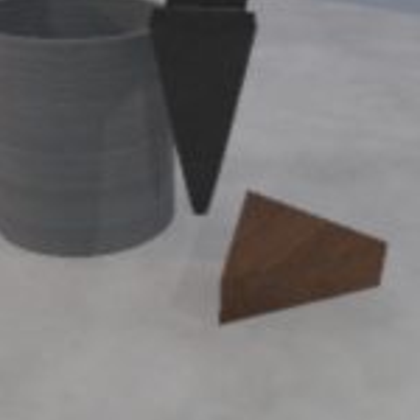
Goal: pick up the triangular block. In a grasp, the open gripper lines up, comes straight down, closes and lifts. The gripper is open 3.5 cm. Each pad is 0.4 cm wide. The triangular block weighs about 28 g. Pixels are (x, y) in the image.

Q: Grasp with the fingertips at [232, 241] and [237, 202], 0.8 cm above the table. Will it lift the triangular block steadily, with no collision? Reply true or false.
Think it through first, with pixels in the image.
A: Way in: a finger hits the triangular block at [239, 217].
Answer: false
